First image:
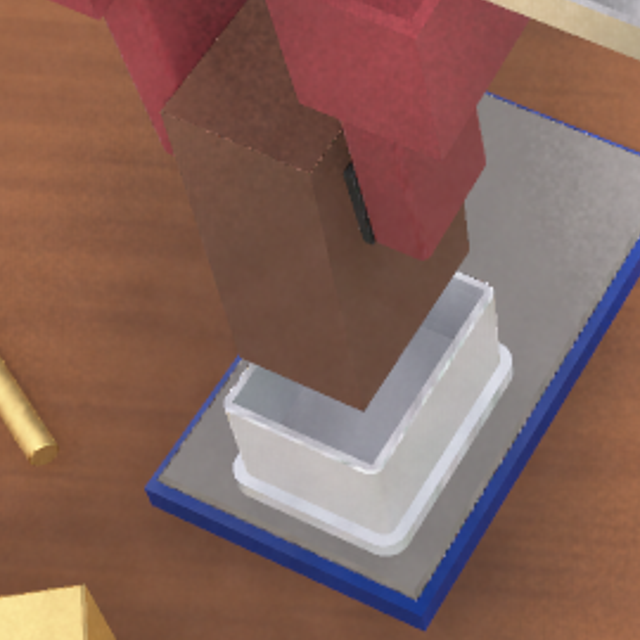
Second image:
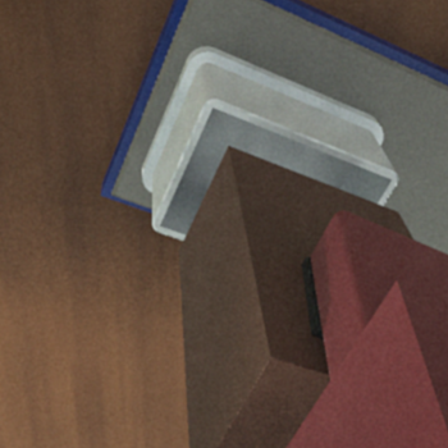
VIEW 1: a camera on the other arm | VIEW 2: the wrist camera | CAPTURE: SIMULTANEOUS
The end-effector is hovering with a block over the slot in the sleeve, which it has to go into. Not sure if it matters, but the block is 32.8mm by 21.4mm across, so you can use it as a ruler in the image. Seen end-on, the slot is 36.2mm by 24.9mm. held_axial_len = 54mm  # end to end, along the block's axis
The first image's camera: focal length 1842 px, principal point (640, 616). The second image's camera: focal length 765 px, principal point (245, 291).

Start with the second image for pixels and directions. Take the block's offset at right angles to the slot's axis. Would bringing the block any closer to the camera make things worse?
No

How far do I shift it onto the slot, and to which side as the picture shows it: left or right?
1 mm to the left

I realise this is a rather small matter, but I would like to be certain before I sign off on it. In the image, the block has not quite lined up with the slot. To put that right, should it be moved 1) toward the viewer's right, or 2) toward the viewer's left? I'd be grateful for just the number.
2

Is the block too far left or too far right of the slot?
right
